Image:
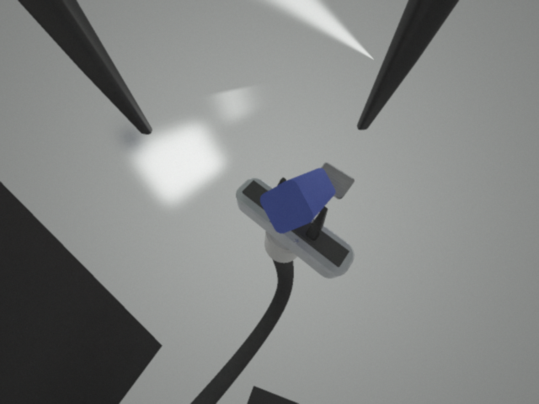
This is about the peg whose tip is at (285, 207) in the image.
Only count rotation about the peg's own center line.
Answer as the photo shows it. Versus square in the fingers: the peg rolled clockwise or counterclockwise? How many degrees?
Clockwise, 28 degrees
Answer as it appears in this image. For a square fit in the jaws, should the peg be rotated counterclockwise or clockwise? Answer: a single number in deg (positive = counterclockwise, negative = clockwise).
28
